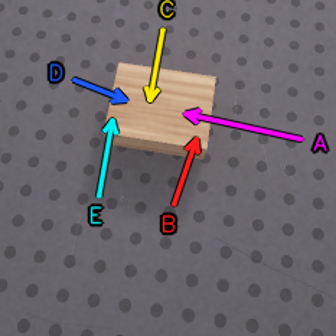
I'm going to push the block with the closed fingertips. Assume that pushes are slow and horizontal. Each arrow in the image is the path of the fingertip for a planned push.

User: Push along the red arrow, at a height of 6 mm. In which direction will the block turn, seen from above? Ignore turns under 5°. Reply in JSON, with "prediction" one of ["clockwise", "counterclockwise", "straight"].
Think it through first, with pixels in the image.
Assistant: The push goes from [173, 204] to [196, 139].
In the image, it goes mostly up.
The center of mass is at [161, 111].
The push's line passes right of the center of mass.
Pushing up, right of the center of mass, turns it counterclockwise.
Answer: {"prediction": "counterclockwise"}
